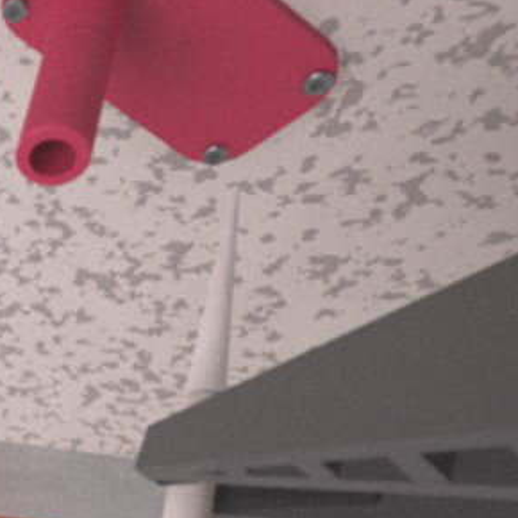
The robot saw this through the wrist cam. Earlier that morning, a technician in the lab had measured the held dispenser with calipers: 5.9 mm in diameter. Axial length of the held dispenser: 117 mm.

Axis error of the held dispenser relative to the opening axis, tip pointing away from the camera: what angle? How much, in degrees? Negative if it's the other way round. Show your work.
Tip at [236, 188]
50 mm back along its center line: [202, 409]
If it were straight, that would be at [210, 413]
The difference has a component of 3.9 px toward the camera
At about 3.73 px/mm, that's 3.9 / 3.73 = 1.0 mm
Its back end leans asin(1.0 / 50) = 1° that way, so its tip points away from the camera
=> 1
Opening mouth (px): [52, 158]
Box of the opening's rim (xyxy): [28, 139, 76, 176]
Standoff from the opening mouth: 3.6 mm
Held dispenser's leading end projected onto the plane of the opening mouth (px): [237, 174]
